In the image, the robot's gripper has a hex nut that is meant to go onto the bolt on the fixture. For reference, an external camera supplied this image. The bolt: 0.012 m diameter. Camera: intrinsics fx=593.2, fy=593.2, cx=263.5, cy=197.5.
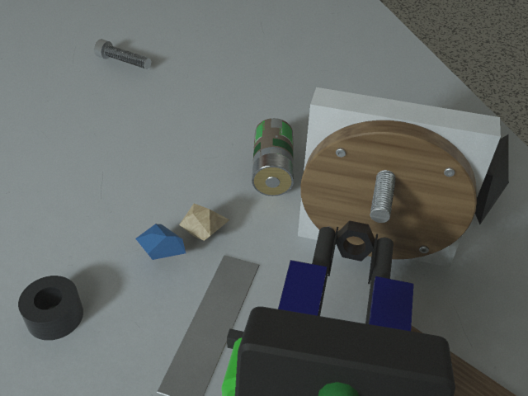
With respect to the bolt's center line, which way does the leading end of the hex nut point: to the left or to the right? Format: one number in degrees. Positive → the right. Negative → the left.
0
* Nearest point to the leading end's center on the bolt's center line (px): (377, 233)
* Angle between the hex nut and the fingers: 14°
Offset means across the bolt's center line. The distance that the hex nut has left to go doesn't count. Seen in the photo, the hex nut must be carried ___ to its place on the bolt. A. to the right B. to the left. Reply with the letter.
A
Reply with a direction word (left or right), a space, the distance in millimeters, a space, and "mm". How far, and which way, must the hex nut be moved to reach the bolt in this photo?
right 11.3 mm
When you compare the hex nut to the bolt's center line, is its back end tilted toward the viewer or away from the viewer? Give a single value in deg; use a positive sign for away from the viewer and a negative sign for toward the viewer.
-13
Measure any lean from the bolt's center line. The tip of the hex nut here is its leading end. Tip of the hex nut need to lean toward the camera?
Yes
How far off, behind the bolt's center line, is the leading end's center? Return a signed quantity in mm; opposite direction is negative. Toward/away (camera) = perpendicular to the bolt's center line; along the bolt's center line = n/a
5.4
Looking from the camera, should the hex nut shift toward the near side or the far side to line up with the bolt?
Near side
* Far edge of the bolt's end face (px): (378, 222)
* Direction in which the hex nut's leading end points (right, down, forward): [0.24, -0.49, 0.84]
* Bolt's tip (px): (379, 216)
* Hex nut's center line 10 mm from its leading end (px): (354, 245)
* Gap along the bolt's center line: 13.9 mm
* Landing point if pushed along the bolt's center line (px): (359, 219)
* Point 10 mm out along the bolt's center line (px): (378, 228)
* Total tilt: 13°
